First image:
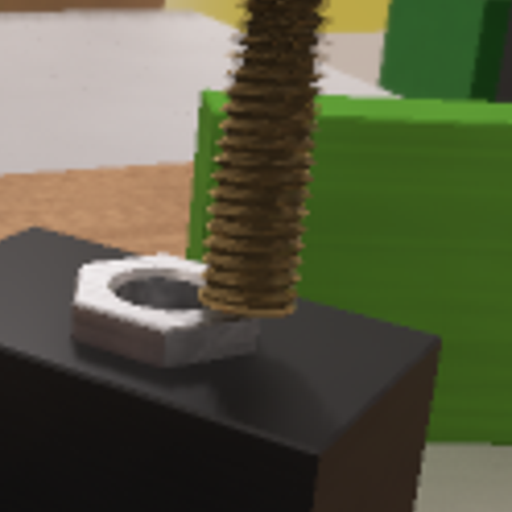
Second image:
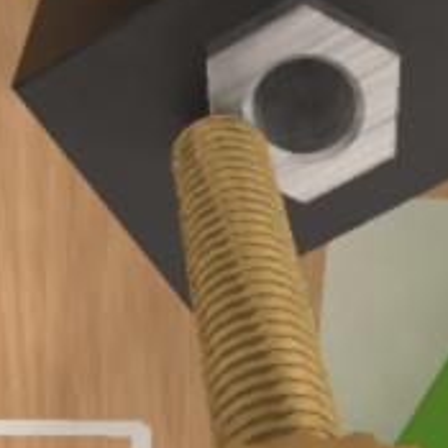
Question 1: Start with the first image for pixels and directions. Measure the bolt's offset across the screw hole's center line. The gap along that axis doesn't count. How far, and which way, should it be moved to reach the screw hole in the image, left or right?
9.8 mm left
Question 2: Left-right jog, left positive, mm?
9.8 mm
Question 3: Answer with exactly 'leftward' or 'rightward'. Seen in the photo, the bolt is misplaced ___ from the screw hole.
rightward
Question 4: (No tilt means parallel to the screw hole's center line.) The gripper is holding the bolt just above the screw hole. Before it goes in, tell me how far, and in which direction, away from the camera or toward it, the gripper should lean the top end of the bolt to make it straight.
8 degrees, toward the camera
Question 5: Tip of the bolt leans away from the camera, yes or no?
No
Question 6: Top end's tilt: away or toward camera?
away
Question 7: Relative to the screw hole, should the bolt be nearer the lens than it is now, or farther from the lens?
Farther
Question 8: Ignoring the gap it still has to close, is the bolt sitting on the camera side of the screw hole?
Yes
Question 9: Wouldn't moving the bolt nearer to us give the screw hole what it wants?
No
